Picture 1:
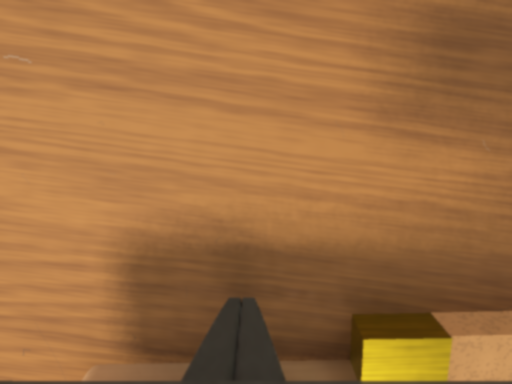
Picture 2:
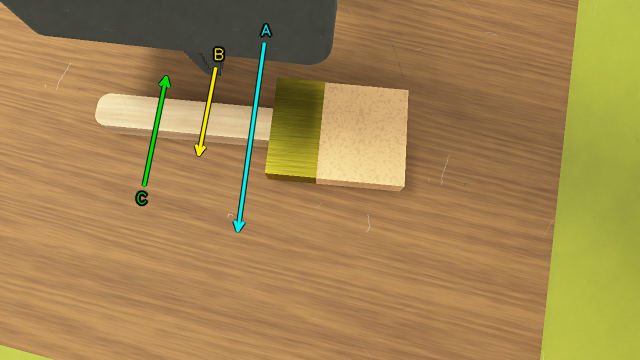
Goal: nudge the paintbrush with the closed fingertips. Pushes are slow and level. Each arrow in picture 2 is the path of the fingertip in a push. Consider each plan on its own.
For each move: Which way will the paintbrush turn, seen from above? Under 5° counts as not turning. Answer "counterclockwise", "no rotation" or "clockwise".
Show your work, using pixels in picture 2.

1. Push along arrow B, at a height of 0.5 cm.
Center of mass: [284, 129]
Path: [215, 68] to [198, 154]
Looking along the push, its line passes 4.3 cm right of the center of mass.
Pushing on the right turns it counterclockwise.
Answer: counterclockwise

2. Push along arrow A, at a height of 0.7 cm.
Center of mass: [284, 129]
Path: [264, 43] to [237, 230]
Looking along the push, its line passes 1.7 cm right of the center of mass.
Pushing on the right turns it counterclockwise.
Answer: counterclockwise
